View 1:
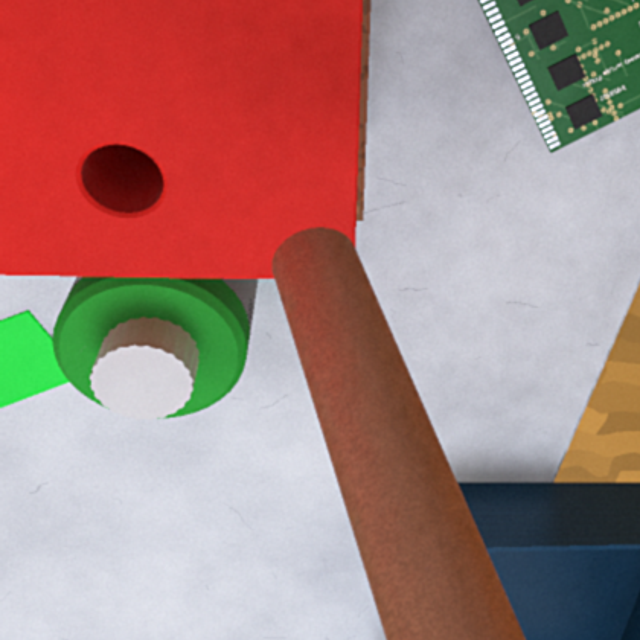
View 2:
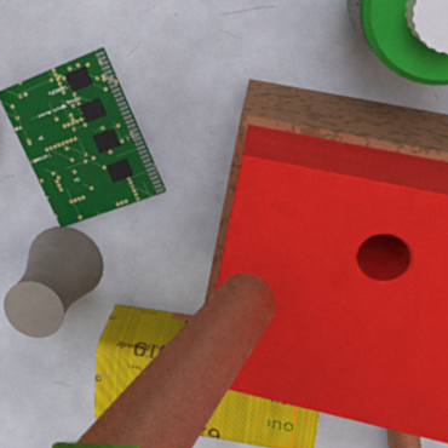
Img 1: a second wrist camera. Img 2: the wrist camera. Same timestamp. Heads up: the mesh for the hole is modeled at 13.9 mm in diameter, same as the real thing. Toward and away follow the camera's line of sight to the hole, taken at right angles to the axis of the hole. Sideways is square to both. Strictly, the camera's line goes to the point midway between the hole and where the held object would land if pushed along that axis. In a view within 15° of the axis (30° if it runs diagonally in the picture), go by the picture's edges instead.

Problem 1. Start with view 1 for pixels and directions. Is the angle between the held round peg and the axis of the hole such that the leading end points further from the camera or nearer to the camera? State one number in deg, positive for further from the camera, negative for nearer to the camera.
-3

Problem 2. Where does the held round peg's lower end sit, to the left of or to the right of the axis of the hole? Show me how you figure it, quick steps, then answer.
Leading end at x=315, y=262, hole at x=122, y=181
Gap along the axis ≈ 33.1 mm
Pushed straight in, it lands at x=318, y=175
Its miss has a component of 188.4 px to the right
Scale that way ≈ 5.75 px/mm
Offset = 188.4 / 5.75 = 32.8 mm
Answer: Right

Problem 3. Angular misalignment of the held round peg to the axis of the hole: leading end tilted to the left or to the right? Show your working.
Leading end at x=315, y=262
50 mm back along its center line: x=406, y=508
If it were straight, that would be at x=305, y=487
The difference has a component of 108.6 px to the right
At about 8.59 px/mm, that's 108.6 / 8.59 = 12.6 mm
Its tail end leans asin(12.6 / 50) = 15° that way, so its leading end points to the left
Answer: Left
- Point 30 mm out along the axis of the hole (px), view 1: x=81, y=263
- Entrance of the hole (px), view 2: x=383, y=258
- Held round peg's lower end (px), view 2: x=247, y=301
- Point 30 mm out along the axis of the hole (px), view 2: x=403, y=317
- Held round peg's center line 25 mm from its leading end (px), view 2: x=214, y=343
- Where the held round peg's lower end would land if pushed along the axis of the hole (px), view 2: x=252, y=240

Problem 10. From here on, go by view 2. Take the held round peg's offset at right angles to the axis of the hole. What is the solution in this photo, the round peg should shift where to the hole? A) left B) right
B

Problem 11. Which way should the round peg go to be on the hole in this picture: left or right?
right
